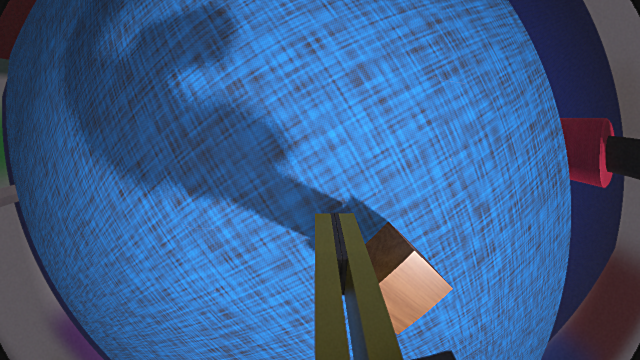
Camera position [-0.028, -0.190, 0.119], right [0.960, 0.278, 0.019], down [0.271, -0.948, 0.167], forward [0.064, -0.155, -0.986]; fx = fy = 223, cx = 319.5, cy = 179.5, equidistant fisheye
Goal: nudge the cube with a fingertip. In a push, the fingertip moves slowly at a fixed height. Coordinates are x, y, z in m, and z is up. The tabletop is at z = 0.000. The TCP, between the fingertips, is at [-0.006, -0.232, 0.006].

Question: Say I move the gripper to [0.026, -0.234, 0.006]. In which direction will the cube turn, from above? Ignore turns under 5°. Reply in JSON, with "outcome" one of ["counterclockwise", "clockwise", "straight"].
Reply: {"outcome": "clockwise"}
